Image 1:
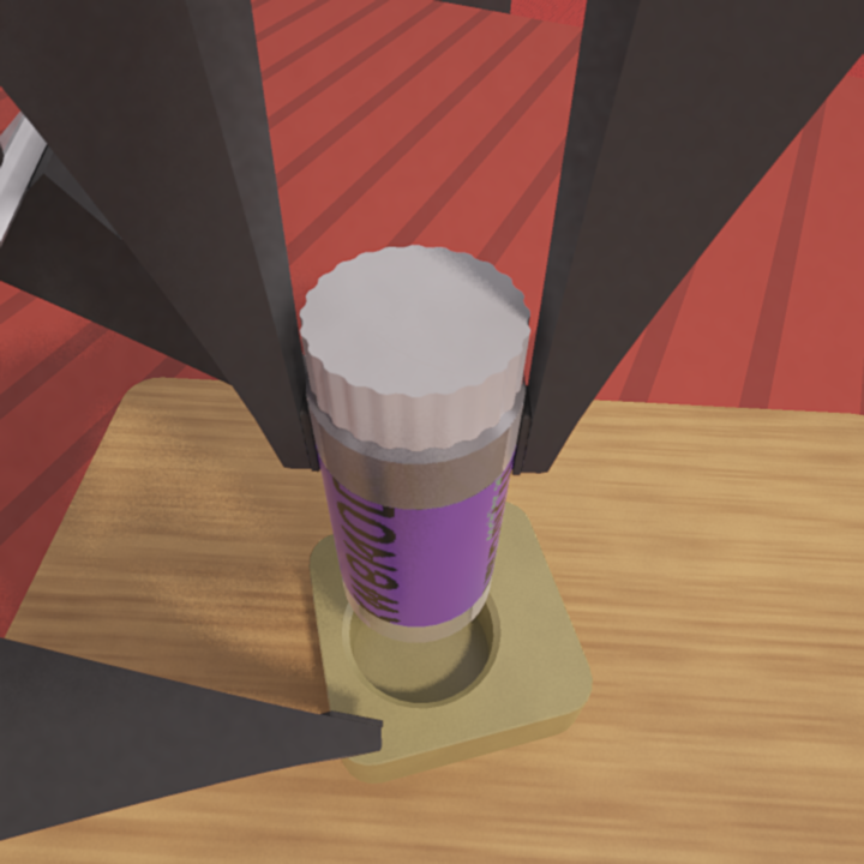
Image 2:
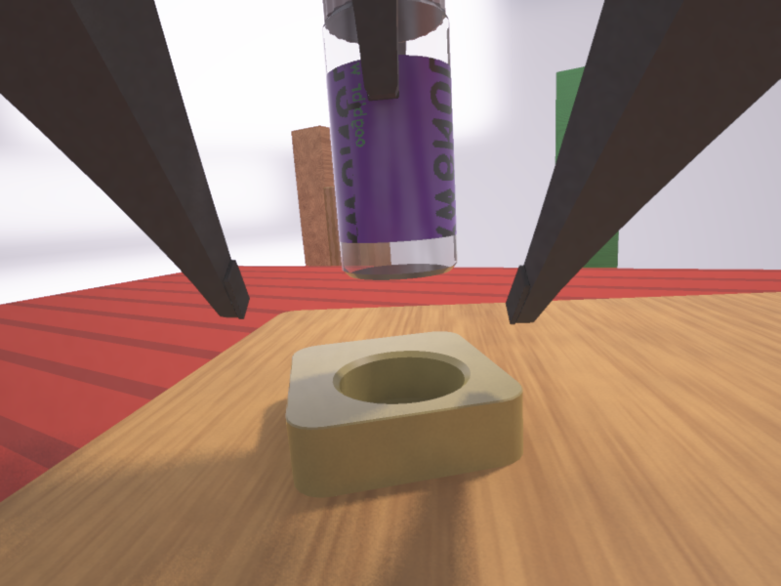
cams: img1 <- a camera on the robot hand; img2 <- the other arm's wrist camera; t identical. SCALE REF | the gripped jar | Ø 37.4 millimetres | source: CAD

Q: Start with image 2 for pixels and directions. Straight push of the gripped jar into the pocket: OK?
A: Yes. It's lined up and straight, so push it straight in.
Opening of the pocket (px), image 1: [421, 626]
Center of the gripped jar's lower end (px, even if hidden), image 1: [417, 574]
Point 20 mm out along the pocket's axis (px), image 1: [421, 596]
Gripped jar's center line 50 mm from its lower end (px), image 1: [416, 453]
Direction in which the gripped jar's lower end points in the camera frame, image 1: [-0.01, 0.64, 0.77]
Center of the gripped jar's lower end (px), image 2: [399, 271]
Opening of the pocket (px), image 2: [401, 373]
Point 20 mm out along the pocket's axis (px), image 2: [397, 317]
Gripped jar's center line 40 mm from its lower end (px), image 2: [392, 142]
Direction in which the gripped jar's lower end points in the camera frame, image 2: [0.06, 0.98, 0.20]
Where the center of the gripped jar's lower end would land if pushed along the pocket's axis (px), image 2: [406, 374]
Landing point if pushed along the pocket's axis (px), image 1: [417, 632]
